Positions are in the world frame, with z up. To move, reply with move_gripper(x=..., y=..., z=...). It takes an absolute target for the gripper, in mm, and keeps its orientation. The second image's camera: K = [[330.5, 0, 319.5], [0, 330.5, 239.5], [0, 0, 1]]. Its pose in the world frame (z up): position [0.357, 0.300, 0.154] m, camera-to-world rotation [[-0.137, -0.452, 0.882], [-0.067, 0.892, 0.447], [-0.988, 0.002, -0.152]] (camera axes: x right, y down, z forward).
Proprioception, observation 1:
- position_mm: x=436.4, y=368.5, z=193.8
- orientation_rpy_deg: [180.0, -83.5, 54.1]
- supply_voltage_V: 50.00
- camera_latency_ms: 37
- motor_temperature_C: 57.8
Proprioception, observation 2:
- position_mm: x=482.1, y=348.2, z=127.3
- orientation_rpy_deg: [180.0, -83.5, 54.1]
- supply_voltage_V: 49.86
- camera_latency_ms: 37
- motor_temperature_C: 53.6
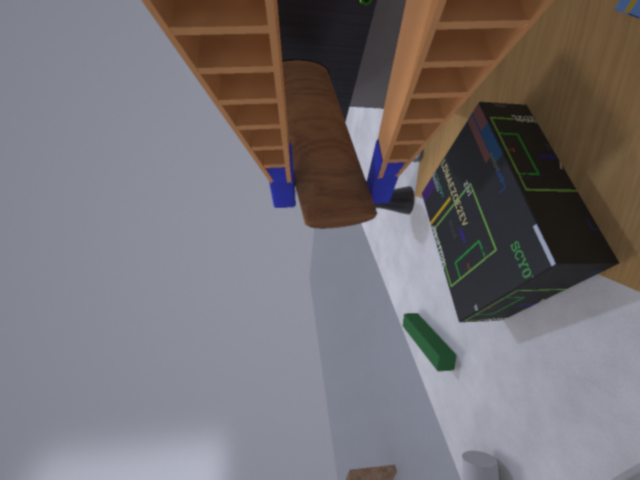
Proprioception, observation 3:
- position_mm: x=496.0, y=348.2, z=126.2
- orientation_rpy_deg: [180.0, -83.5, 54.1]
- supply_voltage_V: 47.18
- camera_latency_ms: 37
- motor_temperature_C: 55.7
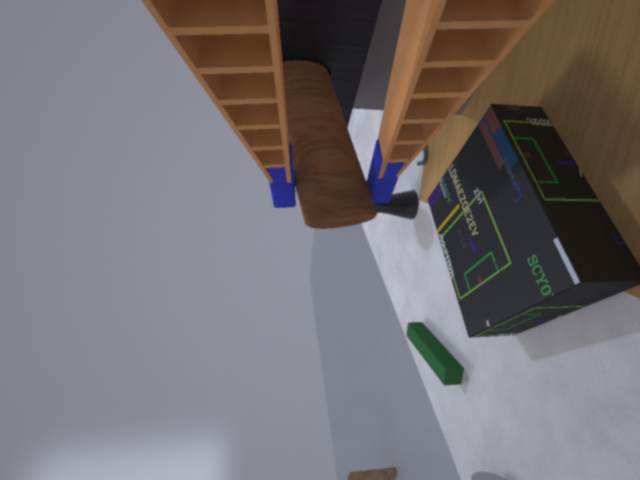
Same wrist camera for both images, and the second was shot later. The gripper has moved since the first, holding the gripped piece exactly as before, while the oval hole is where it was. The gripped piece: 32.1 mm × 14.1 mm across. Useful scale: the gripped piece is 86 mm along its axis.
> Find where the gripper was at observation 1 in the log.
x=436.4, y=368.5, z=193.8
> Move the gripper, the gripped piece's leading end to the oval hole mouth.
move_gripper(x=499.8, y=348.0, z=124.3)
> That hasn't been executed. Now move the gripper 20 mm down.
move_gripper(x=496.0, y=348.2, z=106.2)
